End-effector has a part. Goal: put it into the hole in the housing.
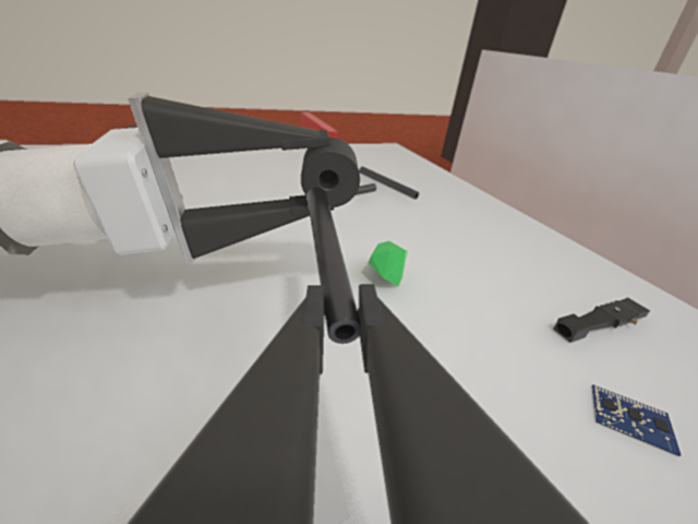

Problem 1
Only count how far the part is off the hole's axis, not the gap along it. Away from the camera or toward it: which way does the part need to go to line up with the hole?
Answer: toward
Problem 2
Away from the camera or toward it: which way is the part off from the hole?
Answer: away
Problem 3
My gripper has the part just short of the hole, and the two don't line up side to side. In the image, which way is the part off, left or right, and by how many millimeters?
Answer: Left, 6.7 mm
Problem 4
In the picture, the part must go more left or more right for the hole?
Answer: More right
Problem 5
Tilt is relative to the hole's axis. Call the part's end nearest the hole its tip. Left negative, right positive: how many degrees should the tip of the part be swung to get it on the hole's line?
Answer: 6°
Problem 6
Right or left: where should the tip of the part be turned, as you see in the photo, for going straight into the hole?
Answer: right
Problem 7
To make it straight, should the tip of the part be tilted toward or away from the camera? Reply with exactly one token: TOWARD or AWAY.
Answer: TOWARD
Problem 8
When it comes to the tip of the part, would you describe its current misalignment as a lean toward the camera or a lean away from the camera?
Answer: Away
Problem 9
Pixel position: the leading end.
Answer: [316, 196]
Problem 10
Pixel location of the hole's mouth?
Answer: [328, 180]
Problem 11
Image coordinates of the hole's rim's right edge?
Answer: [338, 180]
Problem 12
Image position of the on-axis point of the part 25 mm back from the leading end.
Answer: [320, 215]
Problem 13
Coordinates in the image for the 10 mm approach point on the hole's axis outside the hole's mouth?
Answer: [328, 186]
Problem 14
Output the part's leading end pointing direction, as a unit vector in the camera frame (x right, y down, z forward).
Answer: [-0.15, -0.54, 0.83]
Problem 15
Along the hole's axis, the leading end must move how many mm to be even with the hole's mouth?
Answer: 11.4 mm
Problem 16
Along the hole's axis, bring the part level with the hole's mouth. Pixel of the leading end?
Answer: [317, 188]
